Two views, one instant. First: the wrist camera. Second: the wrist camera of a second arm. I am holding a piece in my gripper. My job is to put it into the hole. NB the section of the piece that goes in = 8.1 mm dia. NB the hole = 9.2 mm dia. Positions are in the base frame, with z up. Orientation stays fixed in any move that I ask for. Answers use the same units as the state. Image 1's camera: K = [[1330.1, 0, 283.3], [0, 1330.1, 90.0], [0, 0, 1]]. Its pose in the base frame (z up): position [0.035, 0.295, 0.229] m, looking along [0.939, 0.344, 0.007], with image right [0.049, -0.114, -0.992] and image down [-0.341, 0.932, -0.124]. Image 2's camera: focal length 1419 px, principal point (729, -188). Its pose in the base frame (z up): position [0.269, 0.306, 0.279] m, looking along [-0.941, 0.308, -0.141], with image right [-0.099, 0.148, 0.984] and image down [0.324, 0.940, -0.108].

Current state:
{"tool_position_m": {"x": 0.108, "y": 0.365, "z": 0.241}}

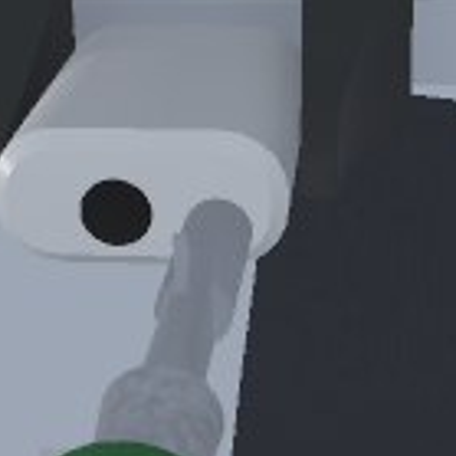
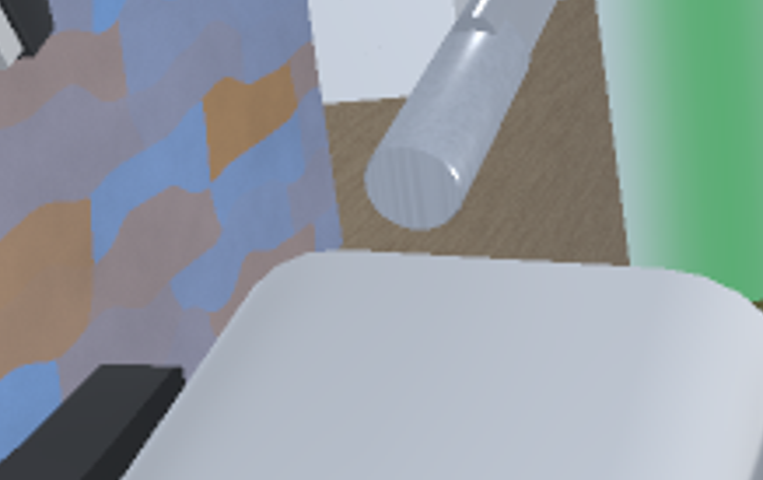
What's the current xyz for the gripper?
{"x": 0.108, "y": 0.365, "z": 0.241}
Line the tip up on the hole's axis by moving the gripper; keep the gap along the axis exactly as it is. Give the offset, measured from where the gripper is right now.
{"x": 0.000, "y": 0.007, "z": 0.014}
